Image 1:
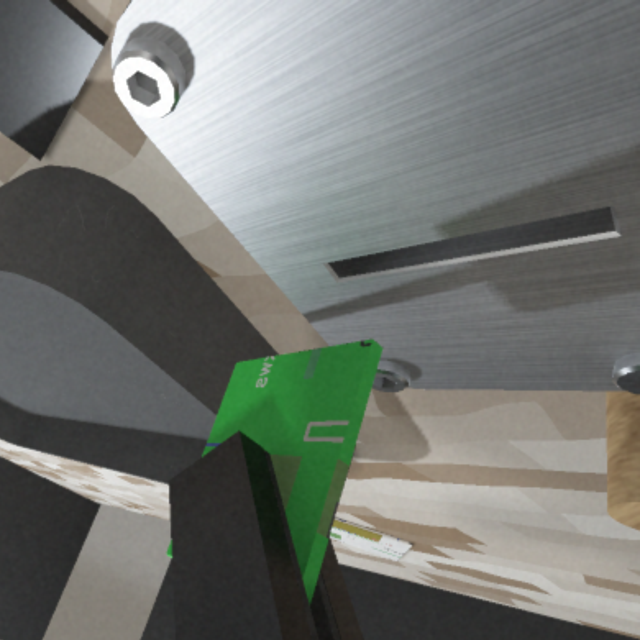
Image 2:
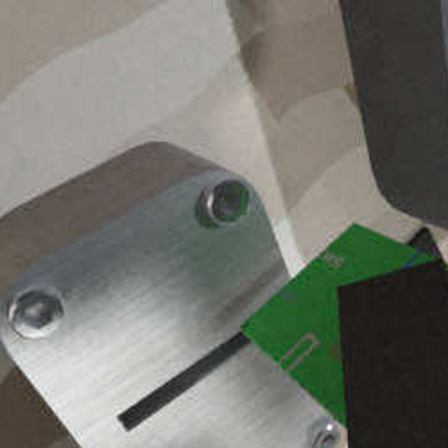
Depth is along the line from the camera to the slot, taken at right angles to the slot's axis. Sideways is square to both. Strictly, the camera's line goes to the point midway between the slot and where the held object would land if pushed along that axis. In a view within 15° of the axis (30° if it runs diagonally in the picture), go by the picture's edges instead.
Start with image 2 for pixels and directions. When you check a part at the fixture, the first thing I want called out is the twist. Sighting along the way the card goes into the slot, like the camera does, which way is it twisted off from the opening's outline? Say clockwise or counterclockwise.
counterclockwise
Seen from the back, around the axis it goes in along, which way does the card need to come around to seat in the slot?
Clockwise
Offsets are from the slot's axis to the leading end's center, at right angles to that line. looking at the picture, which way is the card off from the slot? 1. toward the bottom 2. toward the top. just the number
2
